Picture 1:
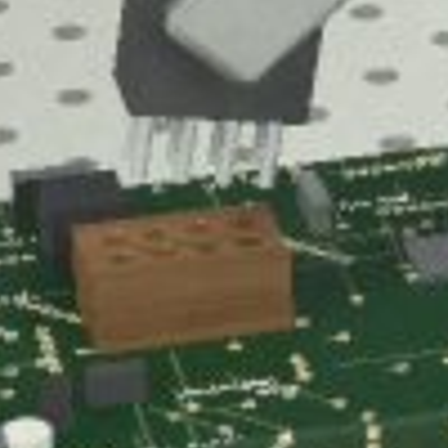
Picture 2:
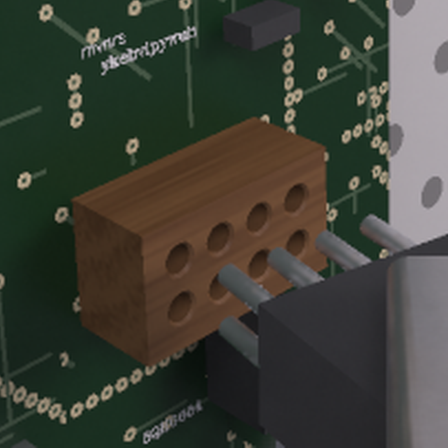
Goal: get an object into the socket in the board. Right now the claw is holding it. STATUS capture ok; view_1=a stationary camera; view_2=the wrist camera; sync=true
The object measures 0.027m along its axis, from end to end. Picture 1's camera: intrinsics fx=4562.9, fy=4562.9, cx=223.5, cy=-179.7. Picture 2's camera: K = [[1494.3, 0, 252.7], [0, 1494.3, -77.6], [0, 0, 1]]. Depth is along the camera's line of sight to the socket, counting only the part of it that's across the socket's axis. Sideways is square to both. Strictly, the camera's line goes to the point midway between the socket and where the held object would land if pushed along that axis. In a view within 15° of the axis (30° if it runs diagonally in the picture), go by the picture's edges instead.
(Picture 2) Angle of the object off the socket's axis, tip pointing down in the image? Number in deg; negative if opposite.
-7

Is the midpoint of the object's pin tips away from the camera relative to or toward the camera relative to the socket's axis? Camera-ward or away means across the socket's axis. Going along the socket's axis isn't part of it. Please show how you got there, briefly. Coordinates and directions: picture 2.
Picture 2: tip at (300, 274), socket at (240, 252)
Picture 1: tip at (198, 171), socket at (180, 239)
Let g be the gap along the axis, d the offset away from picture 2's camera, and s the offset downward in picture 2
s ≈ -0.7 mm
In picture 2 it looks 5.6 mm out along the axis: 0.77 g + 0.63 d = 5.6
In picture 1 it looks 2.5 mm across the axis (right is positive): -0.85 d + 0.52 s = 2.5
Solving: g = 10.0 mm, d = -3.4 mm
Answer: toward

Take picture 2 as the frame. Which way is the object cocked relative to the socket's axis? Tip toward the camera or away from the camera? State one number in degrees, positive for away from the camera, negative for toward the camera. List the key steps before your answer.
If it were straight, the object would be seen about 53° from end-on
It's seen about 45° from end-on
Its rear end leans 53 - 45 = 8° toward the camera, so its tip points away from the camera
Answer: 8
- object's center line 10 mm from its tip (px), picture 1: (210, 93)
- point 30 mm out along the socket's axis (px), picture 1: (168, 8)
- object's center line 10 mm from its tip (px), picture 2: (369, 326)
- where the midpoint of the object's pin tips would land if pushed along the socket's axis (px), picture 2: (223, 235)
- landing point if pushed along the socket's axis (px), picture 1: (202, 247)
